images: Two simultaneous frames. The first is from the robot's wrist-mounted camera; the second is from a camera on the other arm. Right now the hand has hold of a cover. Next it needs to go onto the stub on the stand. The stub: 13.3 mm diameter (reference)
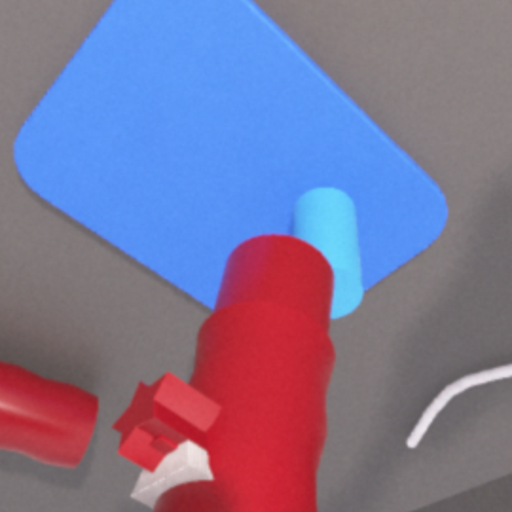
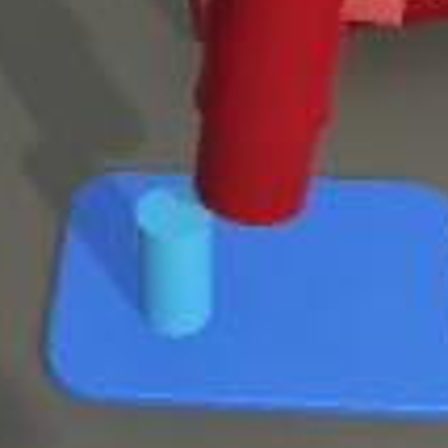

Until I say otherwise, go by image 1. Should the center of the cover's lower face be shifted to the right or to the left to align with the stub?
right
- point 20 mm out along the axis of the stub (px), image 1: [332, 373]
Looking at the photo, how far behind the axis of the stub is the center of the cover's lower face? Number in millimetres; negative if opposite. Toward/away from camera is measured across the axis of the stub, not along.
-10
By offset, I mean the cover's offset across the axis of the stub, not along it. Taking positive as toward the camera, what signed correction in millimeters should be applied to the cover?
-10 mm
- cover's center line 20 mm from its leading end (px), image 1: [263, 362]
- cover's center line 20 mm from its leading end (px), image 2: [264, 92]
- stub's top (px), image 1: [328, 294]
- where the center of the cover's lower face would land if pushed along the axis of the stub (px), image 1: [279, 256]
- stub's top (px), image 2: [173, 211]
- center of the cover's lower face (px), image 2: [249, 190]
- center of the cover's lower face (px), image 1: [279, 278]
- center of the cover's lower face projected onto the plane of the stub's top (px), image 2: [249, 215]
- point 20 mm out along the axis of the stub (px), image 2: [172, 122]
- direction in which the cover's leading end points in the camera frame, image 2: [-0.07, 0.88, 0.47]
